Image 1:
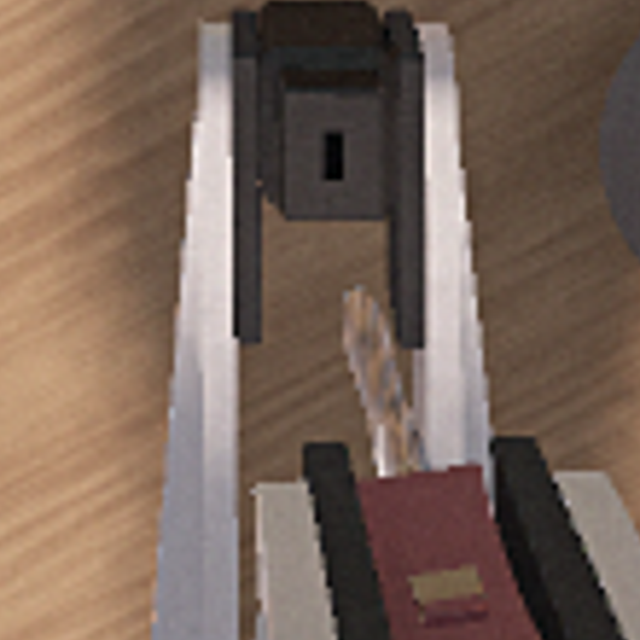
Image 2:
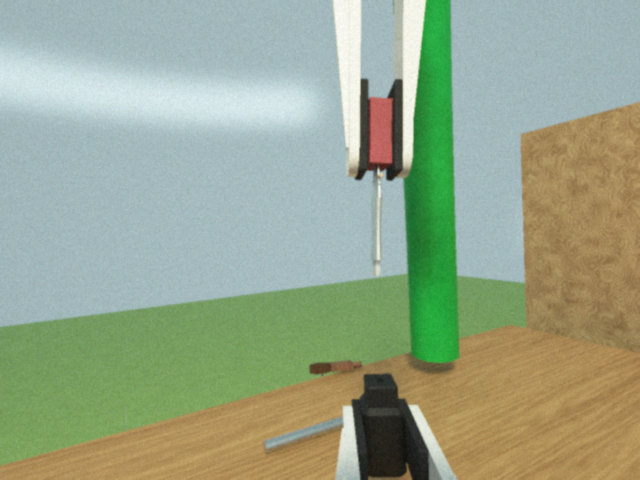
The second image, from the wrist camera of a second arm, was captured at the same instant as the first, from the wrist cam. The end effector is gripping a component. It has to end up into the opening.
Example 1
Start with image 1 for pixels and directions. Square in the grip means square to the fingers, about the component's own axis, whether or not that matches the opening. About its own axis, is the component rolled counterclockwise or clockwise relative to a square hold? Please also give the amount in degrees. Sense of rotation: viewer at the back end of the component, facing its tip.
Can't tell exactly from this view: probably between 5 degrees clockwise and 26 degrees counterclockwise. I'd look again from closer, or from another side.
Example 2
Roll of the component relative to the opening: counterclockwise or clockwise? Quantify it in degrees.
Unclear from this view: probably between 3 degrees clockwise and 28 degrees counterclockwise. I'd look again from closer, or from another side.
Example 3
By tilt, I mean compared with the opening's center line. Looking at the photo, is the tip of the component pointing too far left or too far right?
It's pointing too far left.
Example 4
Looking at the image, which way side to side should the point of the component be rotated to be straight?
Right
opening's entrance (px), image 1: (333, 156)
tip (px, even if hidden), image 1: (358, 310)
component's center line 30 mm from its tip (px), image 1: (424, 540)
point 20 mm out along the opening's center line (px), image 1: (348, 250)
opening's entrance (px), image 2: (379, 379)
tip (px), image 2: (375, 275)
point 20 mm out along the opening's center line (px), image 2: (377, 310)
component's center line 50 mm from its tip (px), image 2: (376, 108)
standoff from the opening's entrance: 30.0 mm
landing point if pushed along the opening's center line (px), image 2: (379, 380)
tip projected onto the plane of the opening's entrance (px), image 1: (333, 158)
